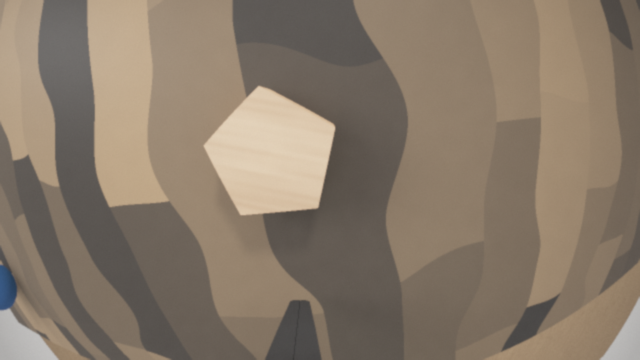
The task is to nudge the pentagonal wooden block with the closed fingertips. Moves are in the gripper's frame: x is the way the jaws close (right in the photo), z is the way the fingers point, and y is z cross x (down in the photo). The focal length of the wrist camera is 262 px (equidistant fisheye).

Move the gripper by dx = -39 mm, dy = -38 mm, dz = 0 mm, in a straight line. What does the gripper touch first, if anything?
Nothing
